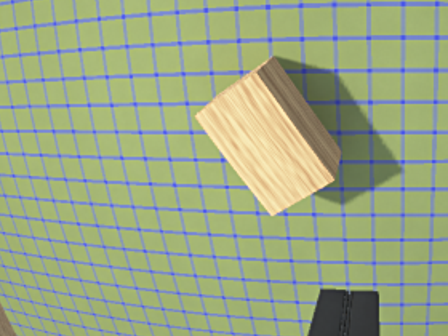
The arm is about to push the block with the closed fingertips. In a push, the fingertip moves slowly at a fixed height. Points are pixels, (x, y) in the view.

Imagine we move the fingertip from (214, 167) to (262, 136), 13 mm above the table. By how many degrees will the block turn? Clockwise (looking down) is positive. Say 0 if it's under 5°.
0

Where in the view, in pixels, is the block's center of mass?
(271, 135)

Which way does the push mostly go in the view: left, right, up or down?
right
